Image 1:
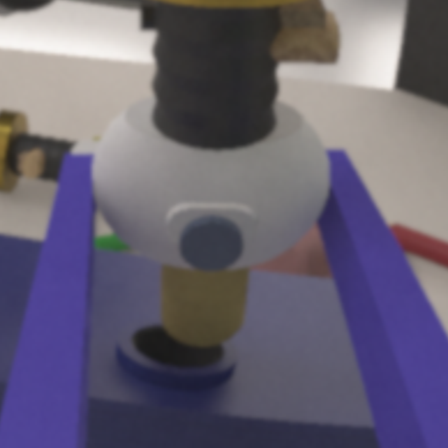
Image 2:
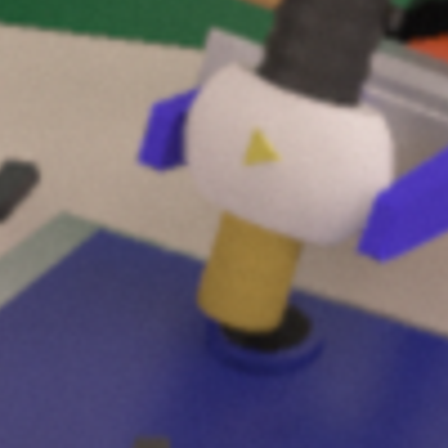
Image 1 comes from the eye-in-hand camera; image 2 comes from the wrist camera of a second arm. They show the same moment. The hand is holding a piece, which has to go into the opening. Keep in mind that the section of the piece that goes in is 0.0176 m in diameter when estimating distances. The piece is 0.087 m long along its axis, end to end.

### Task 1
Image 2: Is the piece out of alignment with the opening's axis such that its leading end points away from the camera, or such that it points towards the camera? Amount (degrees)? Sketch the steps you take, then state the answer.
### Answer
If it were straight, the piece would be seen about 55° from end-on
It's seen about 70° from end-on
Its top leans 70 - 55 = 15° away from the camera, so its leading end points towards the camera
=> towards, 15 deg
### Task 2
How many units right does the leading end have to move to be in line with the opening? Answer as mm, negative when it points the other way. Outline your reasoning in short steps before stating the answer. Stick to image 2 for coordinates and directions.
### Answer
Leading end at x=237, y=311, opening at x=266, y=325
Gap along the axis ≈ 4.9 mm
Pushed straight in, it lands at x=236, y=330
Its miss has a component of 29.2 px left
Scale that way ≈ 4.85 px/mm
Offset = 29.2 / 4.85 = 6.0 mm
=> 6.0
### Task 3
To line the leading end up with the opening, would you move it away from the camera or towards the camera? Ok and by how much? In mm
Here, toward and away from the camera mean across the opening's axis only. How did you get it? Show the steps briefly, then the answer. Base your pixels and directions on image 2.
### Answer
Image 2: leading end at x=237, y=311, opening at x=266, y=325
Image 1: leading end at x=202, y=317, opening at x=178, y=345
Let g be the gap along the axis, d the offset away from image 2's camera, and s the offset to the right in image 2
s ≈ -6.0 mm
In image 2 it looks 2.7 mm out along the axis: 0.81 g + 0.58 d + 0.01 s = 2.7
In image 1 it looks 6.6 mm out along the axis: 0.89 g - 0.38 d - 0.24 s = 6.6
Solving: g = 4.9 mm, d = -2.1 mm
=> away, 2.1 mm
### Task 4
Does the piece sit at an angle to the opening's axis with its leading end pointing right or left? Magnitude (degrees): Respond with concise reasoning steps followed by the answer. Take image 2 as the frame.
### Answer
Leading end at x=237, y=311
50 mm back along its center line: x=310, y=80
If it were straight, that would be at x=242, y=89
The difference has a component of 68.9 px right
At about 5.29 px/mm, that's 68.9 / 5.29 = 13.0 mm
Its top leans asin(13.0 / 50) = 15° that way, so its leading end points left
=> left, 15 deg
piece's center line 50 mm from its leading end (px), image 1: x=214, y=108
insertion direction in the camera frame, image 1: [-0.13, 0.98, 0.14]
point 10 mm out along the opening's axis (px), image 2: x=267, y=285
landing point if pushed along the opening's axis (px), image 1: x=198, y=337
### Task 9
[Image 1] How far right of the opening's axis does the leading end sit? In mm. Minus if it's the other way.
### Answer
3.9
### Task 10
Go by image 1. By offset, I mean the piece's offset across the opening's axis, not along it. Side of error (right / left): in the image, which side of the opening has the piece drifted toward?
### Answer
Right
